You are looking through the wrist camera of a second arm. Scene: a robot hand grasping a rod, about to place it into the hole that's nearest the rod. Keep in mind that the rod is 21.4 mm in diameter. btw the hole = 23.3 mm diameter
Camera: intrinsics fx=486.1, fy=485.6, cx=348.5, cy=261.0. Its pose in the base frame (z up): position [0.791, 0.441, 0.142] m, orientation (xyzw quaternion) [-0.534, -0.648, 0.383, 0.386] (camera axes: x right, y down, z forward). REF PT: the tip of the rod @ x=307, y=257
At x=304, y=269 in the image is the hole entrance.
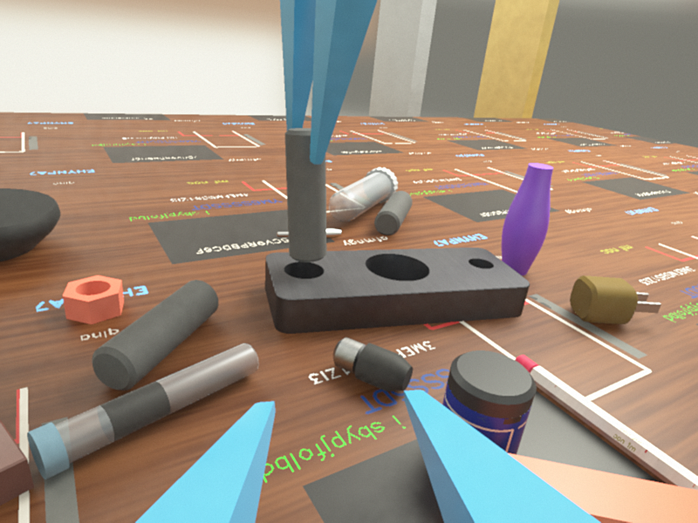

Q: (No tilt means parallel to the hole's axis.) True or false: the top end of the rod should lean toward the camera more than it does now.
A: True
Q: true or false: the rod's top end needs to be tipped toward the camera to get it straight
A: true
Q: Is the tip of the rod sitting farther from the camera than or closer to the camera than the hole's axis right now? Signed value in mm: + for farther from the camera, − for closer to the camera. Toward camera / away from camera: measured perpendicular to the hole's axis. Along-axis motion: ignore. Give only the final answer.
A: +1
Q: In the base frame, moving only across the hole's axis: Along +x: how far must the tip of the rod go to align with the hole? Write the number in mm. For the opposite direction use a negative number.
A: +1
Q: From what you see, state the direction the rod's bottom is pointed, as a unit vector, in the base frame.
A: [0.06, 0.09, -0.99]
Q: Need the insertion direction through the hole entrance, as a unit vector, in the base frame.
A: [0.00, 0.00, -1.00]
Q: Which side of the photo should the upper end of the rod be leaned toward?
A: The right.
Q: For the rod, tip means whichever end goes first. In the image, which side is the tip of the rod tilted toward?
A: Right
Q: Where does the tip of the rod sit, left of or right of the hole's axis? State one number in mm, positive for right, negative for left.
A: +2
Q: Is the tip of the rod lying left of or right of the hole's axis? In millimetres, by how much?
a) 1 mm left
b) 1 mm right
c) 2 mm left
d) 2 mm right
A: d
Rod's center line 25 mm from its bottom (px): x=307, y=214
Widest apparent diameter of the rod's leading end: 30 px
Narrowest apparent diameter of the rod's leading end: 10 px
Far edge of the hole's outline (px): x=304, y=261
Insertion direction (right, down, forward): [-0.09, 0.91, 0.41]
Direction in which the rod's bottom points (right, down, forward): [-0.01, 0.94, 0.34]
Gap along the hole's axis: 8 mm
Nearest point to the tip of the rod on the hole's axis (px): x=304, y=257
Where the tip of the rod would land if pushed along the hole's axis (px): x=307, y=269
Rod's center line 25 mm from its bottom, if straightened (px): x=310, y=215
